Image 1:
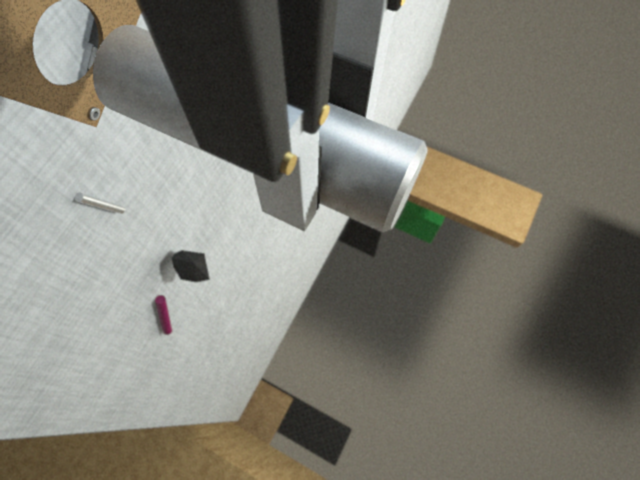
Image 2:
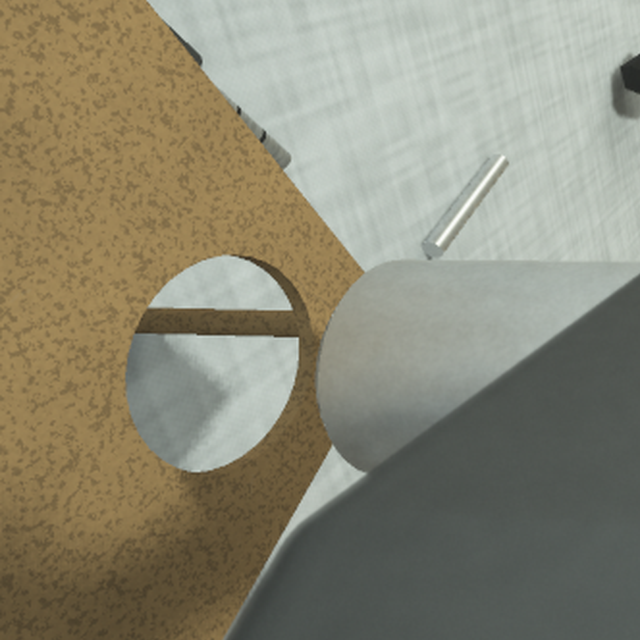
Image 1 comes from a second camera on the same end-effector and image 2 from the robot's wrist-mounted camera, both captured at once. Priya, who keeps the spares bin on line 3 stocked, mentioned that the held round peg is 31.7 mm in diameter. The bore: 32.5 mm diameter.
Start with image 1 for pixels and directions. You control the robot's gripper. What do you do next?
It's lined up and straight, so push it straight in.
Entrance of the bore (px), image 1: [71, 45]
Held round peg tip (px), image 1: [121, 67]
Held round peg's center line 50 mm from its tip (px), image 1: [236, 116]
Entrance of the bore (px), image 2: [231, 362]
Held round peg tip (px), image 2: [386, 365]
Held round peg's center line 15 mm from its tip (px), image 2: [483, 367]
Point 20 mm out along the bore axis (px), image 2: [358, 365]
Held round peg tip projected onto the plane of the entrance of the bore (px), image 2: [232, 361]
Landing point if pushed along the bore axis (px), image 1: [71, 45]
